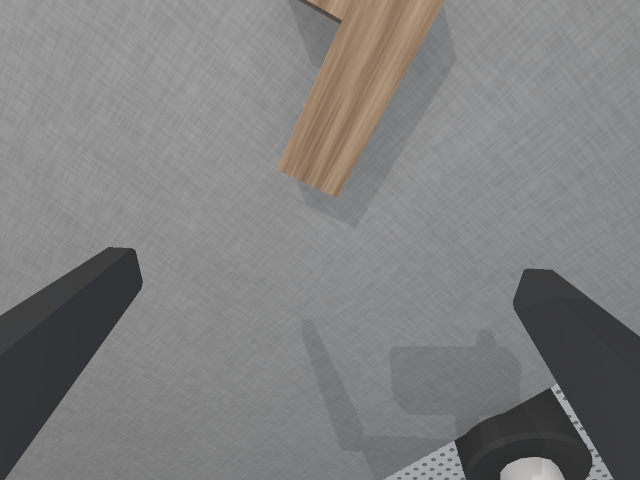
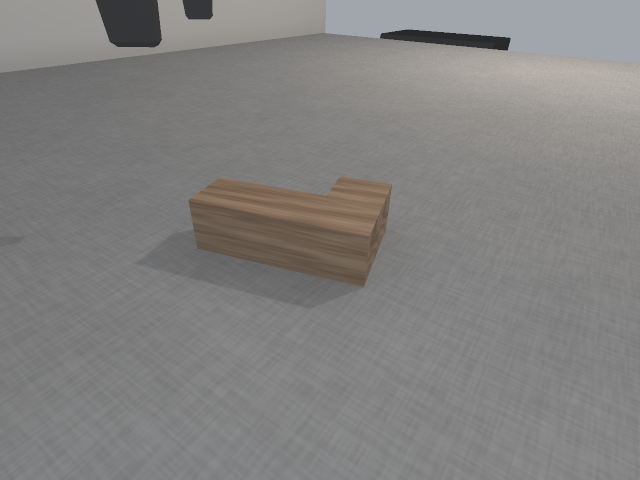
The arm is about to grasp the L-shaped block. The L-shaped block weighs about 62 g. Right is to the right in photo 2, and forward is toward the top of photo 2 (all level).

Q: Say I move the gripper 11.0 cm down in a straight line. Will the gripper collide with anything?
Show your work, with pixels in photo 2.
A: Path of the gripper's tip: [177, 28] to [213, 254]
Height above the table: 10.4 cm to -0.6 cm
After 10.4 cm, a finger hits the table at [205, 315].
Answer: Yes
